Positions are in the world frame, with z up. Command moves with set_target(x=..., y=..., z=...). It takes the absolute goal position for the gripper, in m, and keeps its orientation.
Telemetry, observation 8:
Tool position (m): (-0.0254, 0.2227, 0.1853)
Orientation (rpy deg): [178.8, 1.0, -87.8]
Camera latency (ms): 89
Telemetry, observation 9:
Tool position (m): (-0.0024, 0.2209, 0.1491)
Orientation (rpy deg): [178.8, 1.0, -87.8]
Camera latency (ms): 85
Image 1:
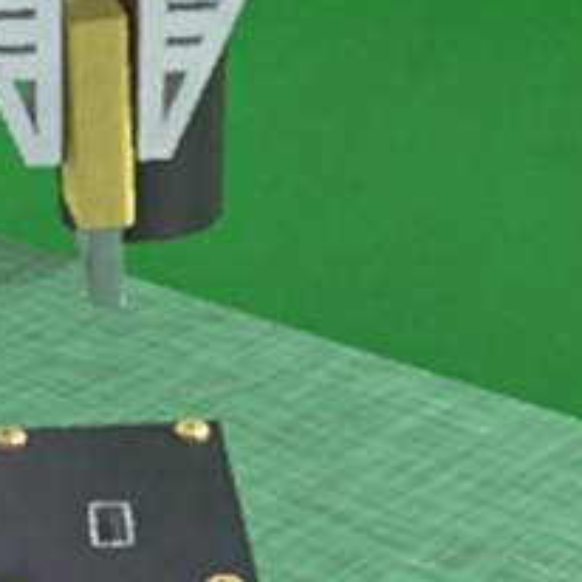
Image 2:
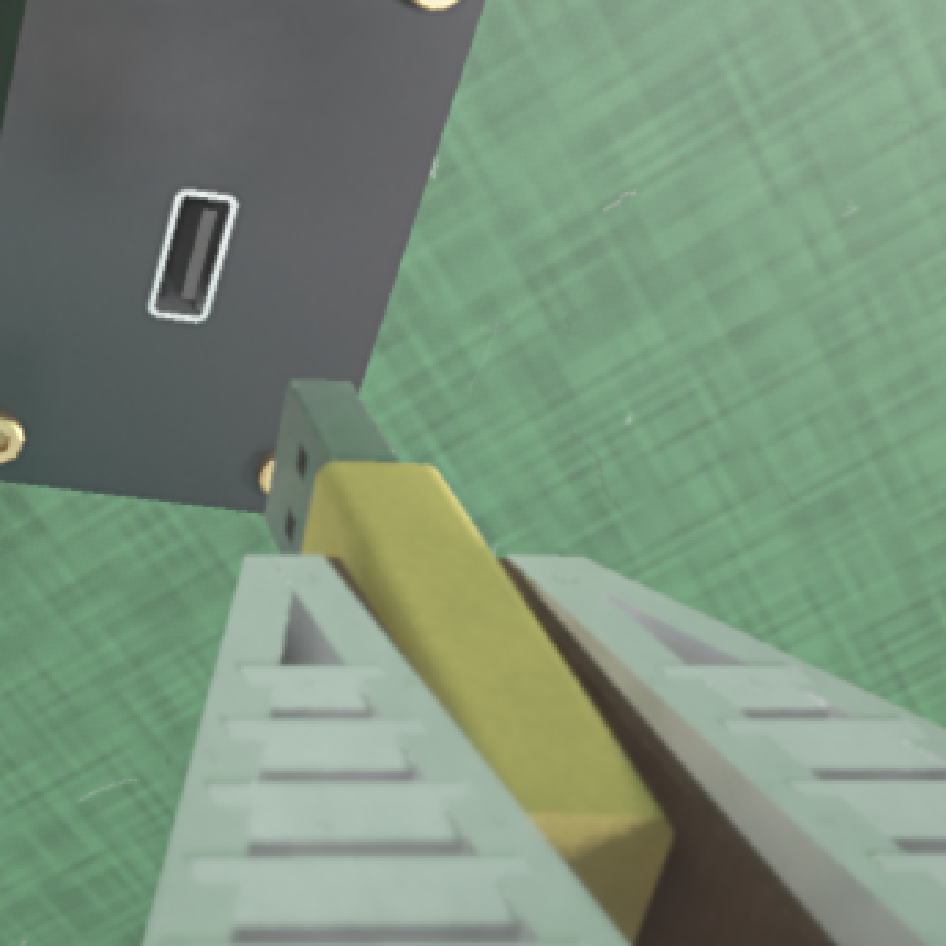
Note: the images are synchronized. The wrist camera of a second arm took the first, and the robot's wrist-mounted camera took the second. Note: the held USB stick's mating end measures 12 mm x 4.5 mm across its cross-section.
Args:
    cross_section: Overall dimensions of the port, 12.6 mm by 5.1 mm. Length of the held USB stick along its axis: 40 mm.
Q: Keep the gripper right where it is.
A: set_target(x=-0.0024, y=0.2209, z=0.1491)
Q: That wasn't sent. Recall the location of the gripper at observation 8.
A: (-0.0254, 0.2227, 0.1853)
